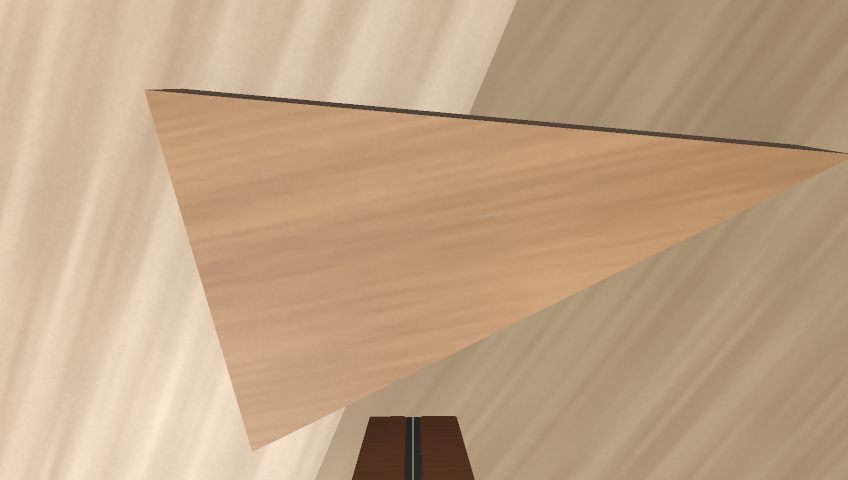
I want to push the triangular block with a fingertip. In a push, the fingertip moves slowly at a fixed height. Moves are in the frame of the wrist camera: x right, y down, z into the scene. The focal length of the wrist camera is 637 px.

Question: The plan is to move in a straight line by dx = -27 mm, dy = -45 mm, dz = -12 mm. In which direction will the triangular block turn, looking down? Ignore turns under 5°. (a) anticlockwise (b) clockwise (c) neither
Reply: b
